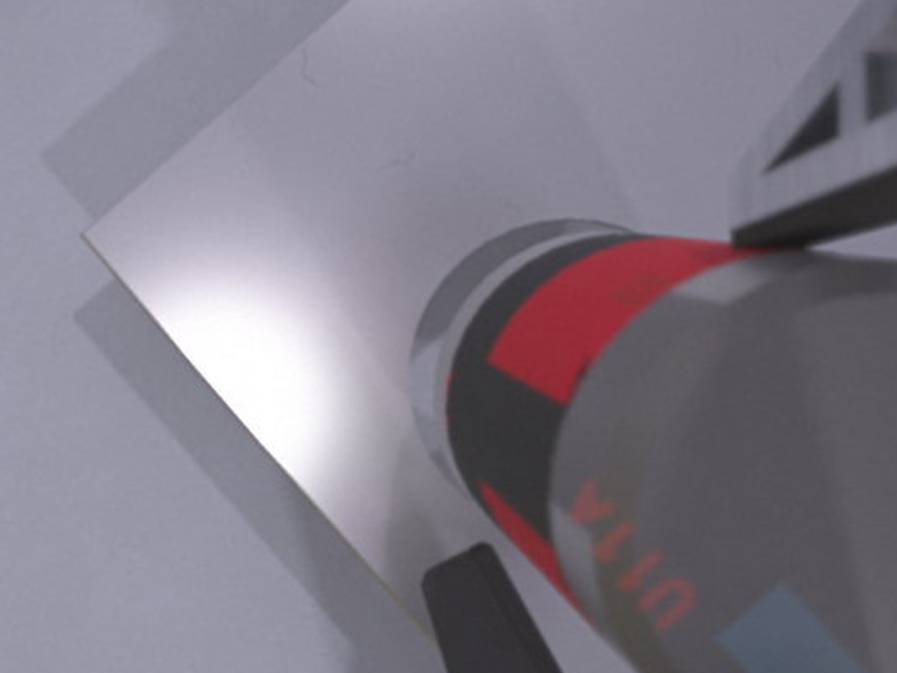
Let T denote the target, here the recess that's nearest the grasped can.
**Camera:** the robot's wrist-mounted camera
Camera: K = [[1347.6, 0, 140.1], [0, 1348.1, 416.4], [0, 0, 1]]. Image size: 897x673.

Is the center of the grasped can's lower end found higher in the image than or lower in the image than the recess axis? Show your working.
Leading end at [588, 390], recess at [568, 377]
Gap along the axis ≈ 14.5 mm
Pushed straight in, it lands at [557, 392]
Its miss has a component of 15.1 px down in the image
Scale that way ≈ 8.57 px/mm
Offset = 15.1 / 8.57 = 1.8 mm
So: Lower

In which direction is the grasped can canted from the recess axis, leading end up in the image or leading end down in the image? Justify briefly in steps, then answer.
Leading end at [588, 390]
50 mm back along its center line: [802, 495]
If it were straight, that would be at [770, 376]
The difference has a component of 118.8 px down in the image
At about 14.45 px/mm, that's 118.8 / 14.45 = 8.2 mm
Its rear end leans asin(8.2 / 50) = 9° that way, so its leading end points up in the image
So: Up

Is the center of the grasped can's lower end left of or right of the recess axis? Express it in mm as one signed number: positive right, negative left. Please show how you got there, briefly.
Leading end at [588, 390], recess at [568, 377]
Gap along the axis ≈ 14.5 mm
Pushed straight in, it lands at [557, 392]
Its miss has a component of 11.6 px left
Scale that way ≈ 8.76 px/mm
Offset = 11.6 / 8.76 = 1.3 mm
So: -1.3

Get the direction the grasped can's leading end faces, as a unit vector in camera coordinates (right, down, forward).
[0.03, -0.17, 0.99]
